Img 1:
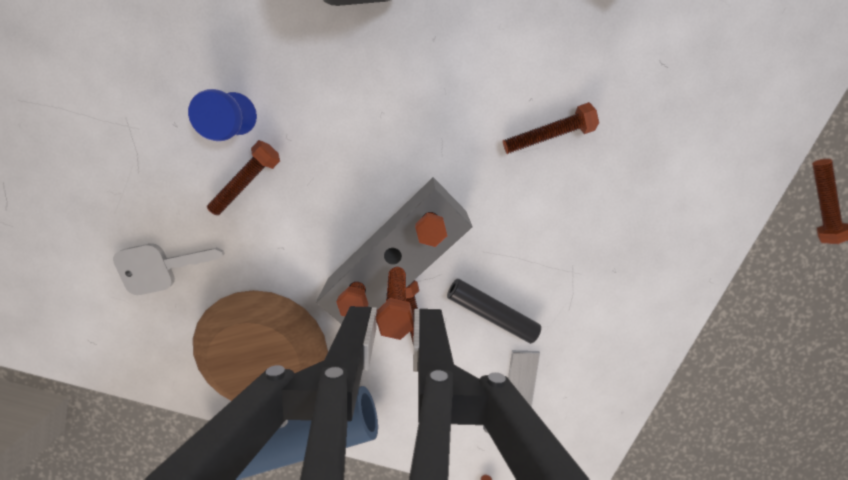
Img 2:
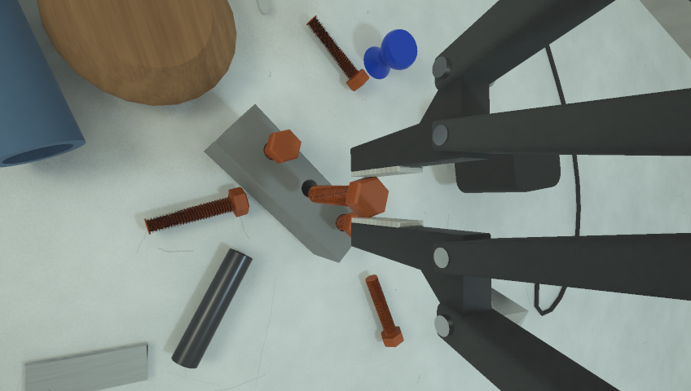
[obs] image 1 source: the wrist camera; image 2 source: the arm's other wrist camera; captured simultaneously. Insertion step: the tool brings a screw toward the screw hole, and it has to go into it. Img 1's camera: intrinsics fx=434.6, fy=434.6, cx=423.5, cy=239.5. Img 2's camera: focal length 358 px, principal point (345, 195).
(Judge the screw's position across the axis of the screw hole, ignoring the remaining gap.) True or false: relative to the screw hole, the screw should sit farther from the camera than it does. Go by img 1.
False
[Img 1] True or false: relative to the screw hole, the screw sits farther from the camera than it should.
True
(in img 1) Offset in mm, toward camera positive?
-2.9 mm
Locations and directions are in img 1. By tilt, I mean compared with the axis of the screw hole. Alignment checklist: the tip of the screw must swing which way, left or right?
right
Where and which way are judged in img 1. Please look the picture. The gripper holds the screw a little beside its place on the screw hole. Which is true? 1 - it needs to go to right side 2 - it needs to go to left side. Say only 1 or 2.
2
